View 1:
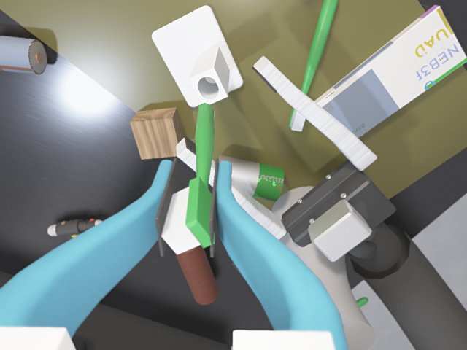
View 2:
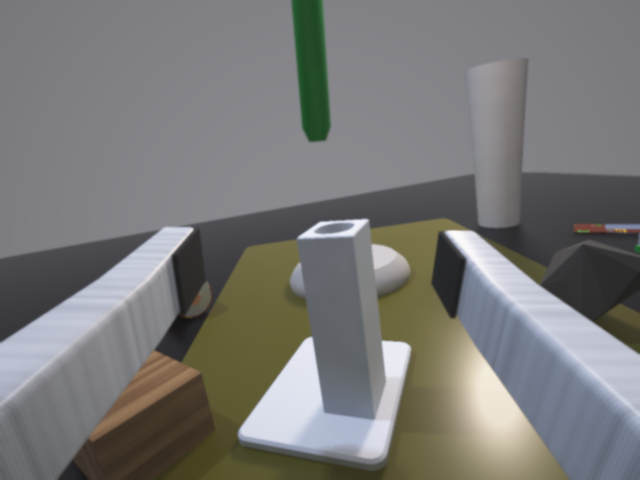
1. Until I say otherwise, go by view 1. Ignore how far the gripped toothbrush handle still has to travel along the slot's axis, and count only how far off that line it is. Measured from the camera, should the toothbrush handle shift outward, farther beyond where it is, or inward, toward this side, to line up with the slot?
Inward
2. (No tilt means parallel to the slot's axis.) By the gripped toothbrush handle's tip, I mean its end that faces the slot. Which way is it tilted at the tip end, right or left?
left
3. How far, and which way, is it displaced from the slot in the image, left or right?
1.7 mm right
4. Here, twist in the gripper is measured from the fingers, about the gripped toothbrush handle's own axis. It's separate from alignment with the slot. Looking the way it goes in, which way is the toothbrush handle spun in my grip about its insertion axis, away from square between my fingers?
Counterclockwise
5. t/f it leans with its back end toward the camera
true
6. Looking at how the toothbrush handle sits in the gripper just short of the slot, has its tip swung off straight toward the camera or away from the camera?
Its tip has swung 2° away from the camera.
